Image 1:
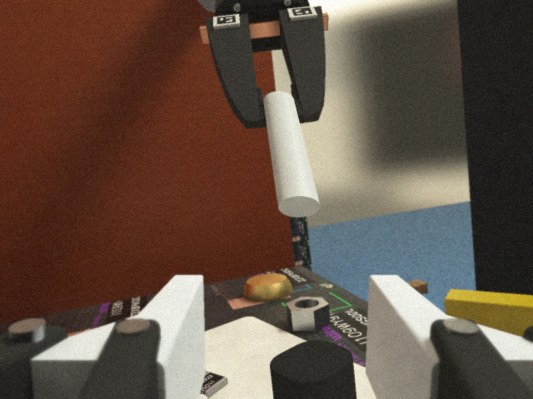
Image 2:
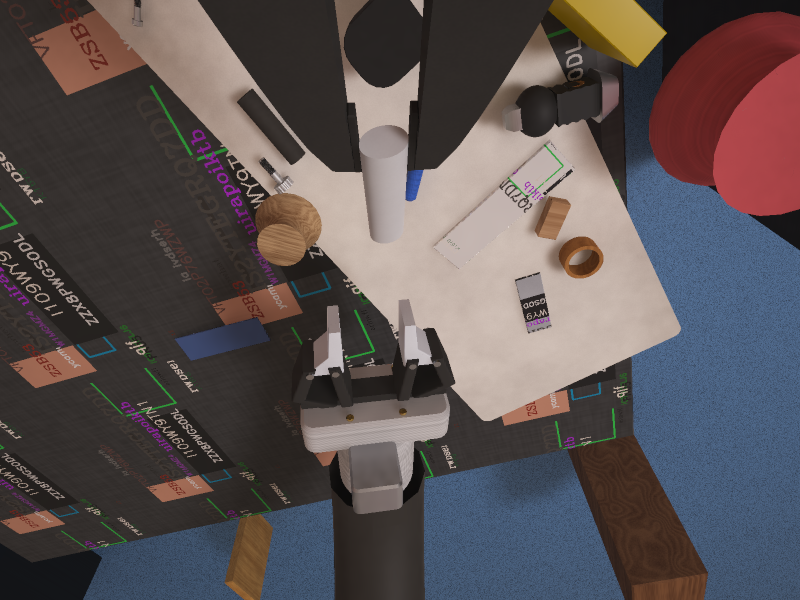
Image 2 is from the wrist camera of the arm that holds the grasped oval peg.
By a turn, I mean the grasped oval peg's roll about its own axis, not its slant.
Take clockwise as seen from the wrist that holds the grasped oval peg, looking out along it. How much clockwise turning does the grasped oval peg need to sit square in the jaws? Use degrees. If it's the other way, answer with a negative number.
14
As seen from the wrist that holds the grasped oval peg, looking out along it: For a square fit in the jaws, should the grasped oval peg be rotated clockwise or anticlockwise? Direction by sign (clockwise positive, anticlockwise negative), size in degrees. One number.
14
